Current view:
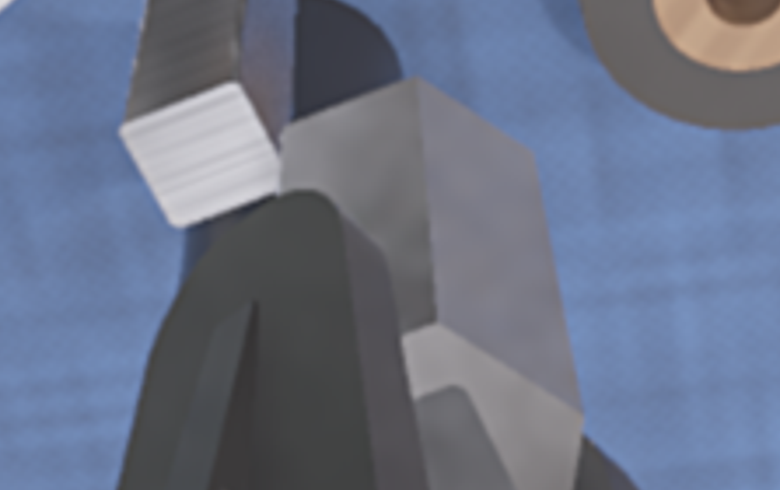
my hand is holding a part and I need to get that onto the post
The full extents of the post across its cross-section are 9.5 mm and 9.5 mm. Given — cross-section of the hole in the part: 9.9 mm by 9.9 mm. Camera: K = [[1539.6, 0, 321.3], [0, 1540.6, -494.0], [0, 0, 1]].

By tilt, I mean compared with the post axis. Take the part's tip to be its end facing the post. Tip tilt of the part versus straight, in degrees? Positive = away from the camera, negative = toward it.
+3°

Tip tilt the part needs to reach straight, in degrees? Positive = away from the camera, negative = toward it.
-3°

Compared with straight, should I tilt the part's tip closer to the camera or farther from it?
Closer to the camera.

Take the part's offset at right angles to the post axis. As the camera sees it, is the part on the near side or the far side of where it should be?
the far side

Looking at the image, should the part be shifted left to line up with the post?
Yes

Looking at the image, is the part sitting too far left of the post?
No
